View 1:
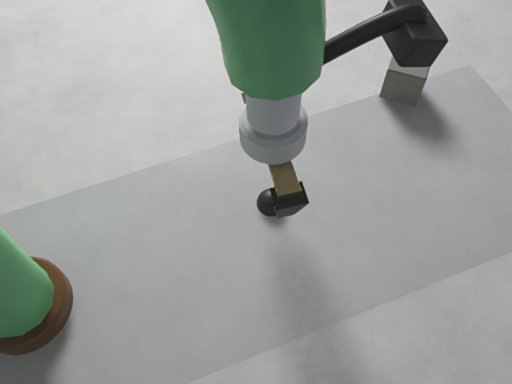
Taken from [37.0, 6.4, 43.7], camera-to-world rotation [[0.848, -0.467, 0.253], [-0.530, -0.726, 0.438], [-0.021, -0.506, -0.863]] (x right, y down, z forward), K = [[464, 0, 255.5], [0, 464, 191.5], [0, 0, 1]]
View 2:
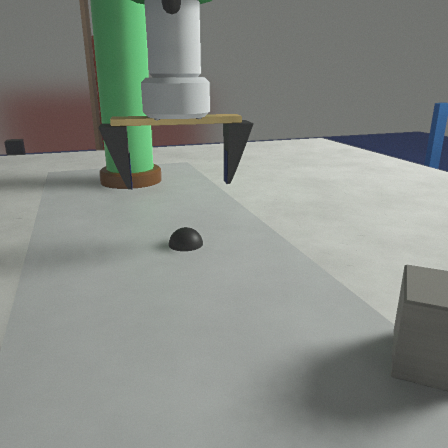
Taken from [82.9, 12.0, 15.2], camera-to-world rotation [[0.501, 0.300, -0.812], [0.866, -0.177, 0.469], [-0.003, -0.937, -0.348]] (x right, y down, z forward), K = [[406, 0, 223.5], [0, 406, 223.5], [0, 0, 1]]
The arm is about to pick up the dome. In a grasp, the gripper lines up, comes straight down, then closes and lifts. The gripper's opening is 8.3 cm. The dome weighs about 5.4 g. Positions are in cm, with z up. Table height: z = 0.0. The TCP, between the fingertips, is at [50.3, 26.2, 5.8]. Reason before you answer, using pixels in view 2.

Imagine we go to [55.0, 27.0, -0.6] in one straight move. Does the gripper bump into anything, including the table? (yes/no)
Path of the gripper's tip: [179, 185] to [213, 267]
Height above the table: 5.8 cm to -0.6 cm
After 7.2 cm, a finger hits the table at [161, 267].
Answer: yes
